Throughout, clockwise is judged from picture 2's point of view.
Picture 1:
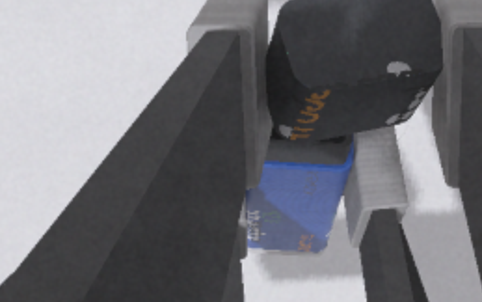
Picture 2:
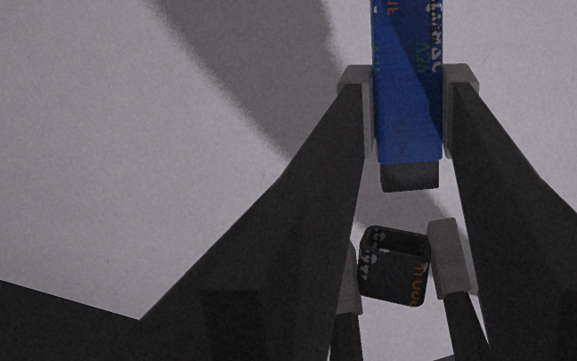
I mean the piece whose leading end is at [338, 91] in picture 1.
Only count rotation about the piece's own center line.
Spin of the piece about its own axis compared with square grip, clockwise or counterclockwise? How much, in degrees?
clockwise, 17°
